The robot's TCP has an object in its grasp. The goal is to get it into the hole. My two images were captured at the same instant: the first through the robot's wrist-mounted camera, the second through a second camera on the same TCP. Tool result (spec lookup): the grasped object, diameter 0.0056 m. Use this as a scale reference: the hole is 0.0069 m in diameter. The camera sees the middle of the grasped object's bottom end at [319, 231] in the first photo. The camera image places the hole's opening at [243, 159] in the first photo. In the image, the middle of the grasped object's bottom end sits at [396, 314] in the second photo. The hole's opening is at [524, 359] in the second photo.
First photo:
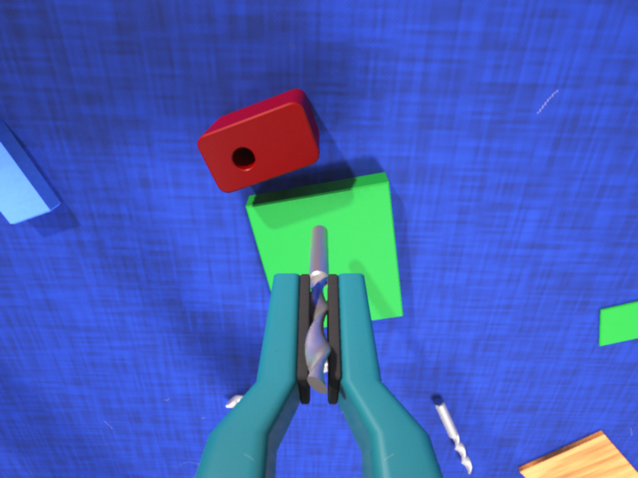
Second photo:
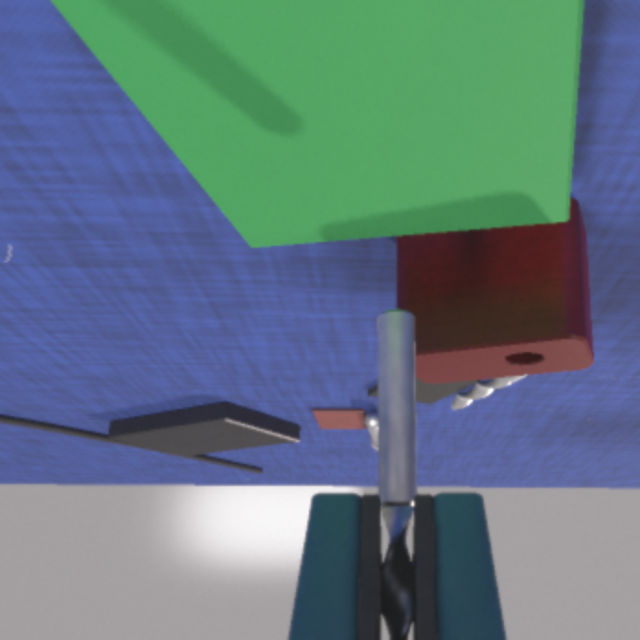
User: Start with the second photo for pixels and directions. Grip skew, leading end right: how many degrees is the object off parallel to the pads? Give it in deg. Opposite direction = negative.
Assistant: 0

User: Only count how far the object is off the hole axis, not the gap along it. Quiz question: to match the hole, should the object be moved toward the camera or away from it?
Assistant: Away from it

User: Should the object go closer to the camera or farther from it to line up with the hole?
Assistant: Farther

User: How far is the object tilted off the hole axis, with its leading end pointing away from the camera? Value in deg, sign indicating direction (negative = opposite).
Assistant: -1
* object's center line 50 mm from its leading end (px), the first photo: [318, 333]
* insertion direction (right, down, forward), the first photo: [0.00, -0.48, 0.88]
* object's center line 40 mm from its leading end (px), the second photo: [398, 586]
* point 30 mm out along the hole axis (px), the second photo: [530, 524]
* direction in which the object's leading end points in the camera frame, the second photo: [-0.01, -0.98, 0.22]
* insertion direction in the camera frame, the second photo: [0.00, -0.97, 0.23]
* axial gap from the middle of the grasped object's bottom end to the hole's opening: 1.2 mm
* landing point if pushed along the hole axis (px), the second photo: [396, 307]
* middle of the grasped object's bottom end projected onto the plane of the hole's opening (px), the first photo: [319, 230]
